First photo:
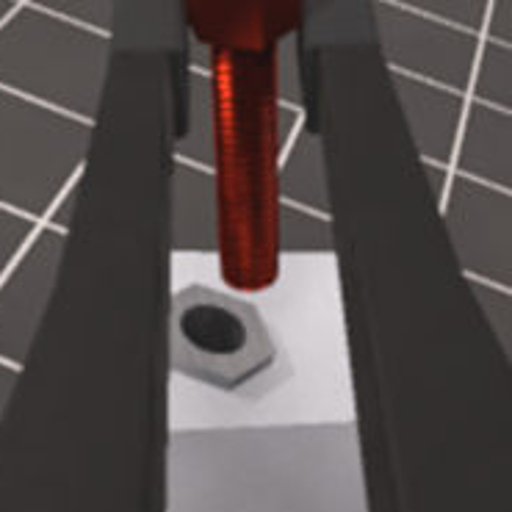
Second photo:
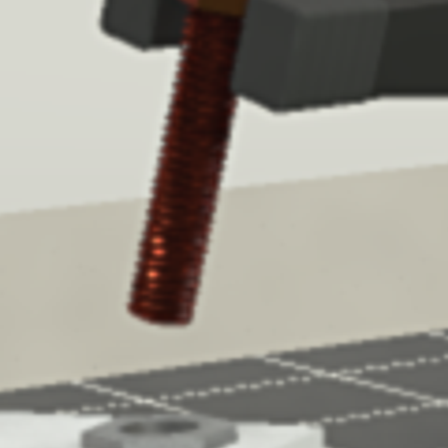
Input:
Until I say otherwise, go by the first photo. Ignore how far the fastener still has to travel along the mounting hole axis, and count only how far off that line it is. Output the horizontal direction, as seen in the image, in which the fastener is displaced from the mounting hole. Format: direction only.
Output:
right
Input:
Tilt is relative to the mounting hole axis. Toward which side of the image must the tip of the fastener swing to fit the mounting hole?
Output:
Left
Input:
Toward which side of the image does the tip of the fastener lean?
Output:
Right
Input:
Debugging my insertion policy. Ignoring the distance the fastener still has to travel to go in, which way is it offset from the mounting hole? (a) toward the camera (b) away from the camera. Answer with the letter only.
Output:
a
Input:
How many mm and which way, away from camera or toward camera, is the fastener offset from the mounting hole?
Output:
2.0 mm toward the camera.
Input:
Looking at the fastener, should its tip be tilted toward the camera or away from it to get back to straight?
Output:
toward
